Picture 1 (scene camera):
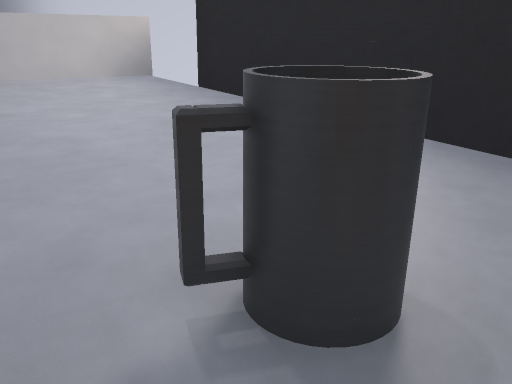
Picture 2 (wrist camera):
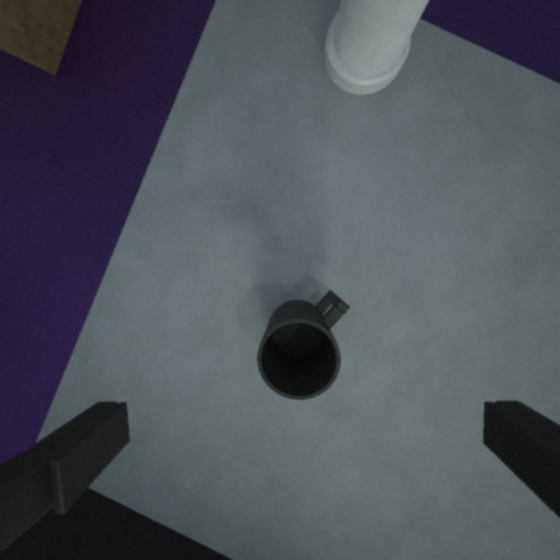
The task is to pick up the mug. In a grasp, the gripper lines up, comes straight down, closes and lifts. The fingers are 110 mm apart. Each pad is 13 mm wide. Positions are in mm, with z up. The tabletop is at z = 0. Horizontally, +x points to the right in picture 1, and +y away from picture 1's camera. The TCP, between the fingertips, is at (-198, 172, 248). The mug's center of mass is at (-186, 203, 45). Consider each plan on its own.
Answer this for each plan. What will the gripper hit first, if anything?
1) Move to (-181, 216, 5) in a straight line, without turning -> The mug
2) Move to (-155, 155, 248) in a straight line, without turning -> Nothing
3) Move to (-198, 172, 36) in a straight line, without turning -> Nothing
